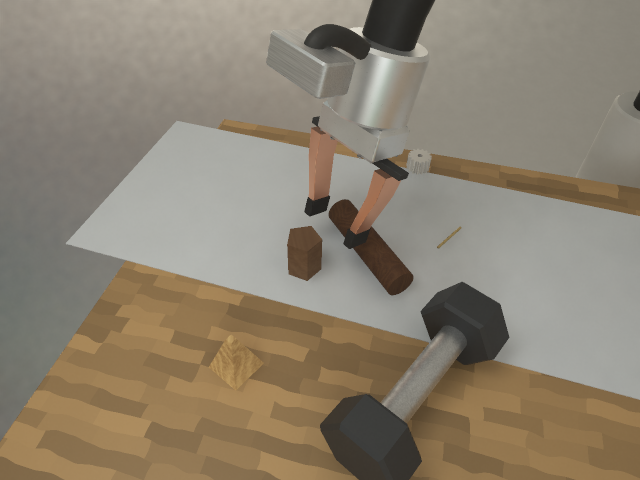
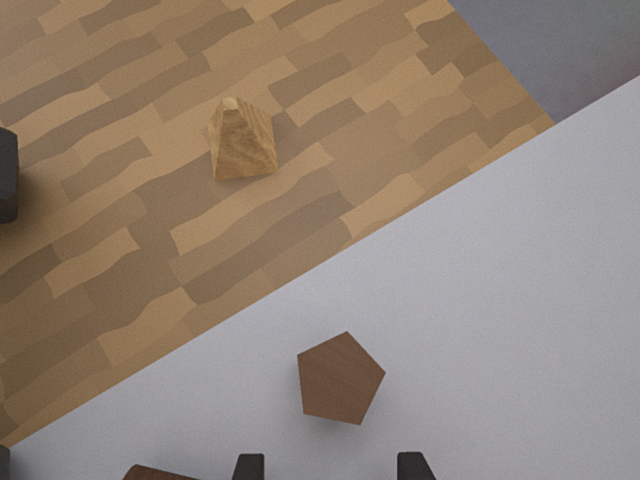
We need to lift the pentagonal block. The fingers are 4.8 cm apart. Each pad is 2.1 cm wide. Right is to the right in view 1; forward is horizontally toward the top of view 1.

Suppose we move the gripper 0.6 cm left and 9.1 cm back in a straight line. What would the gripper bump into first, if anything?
The pentagonal block
